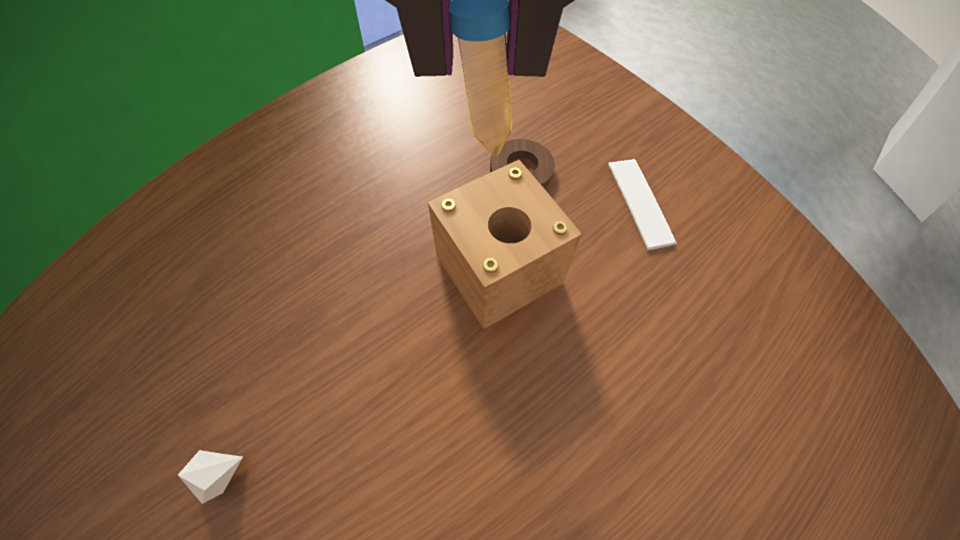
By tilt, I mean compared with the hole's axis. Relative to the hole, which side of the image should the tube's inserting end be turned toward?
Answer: Left

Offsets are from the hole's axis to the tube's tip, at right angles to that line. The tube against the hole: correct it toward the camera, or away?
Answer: toward the camera

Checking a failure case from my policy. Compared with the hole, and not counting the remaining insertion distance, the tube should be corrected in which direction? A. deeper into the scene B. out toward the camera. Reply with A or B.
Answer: B

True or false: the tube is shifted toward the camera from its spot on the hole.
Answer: False

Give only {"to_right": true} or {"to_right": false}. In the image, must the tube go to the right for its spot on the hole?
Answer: {"to_right": true}

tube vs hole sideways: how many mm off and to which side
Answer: 6.4 mm, left
